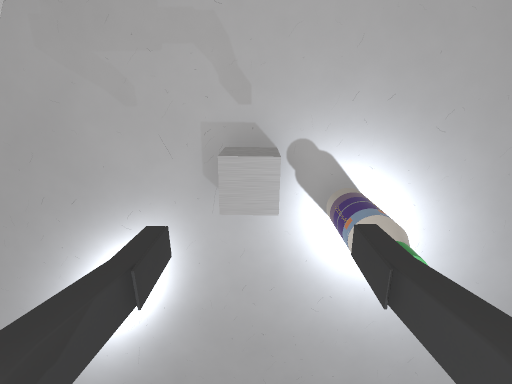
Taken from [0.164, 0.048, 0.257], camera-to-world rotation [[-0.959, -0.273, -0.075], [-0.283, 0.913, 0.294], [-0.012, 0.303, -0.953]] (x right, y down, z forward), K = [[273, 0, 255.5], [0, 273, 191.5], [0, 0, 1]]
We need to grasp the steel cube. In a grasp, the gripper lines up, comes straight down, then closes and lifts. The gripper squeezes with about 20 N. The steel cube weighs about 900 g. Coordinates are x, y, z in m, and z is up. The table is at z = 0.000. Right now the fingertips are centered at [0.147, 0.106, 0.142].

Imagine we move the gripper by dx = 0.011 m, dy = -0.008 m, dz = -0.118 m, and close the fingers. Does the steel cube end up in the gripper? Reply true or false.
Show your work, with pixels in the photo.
Open fingertips: [201, 165] and [299, 164]
Their height above the table: 0.025 m
Way in: clear.
The fingers overlap it by 0.024 m from their tips.
Width at the pads: 0.048 m
Once gripped, the pads press on it head-on.
Weight: about 900 g
Center of mass: [250, 178], 0.013 m horizontally from the middle of where it's gripped
The pads can hold that.
Answer: true

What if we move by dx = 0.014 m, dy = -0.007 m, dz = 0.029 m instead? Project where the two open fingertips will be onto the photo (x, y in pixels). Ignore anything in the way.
[110, 254] and [350, 252]

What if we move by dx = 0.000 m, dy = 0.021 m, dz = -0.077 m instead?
[197, 216] and [309, 215]
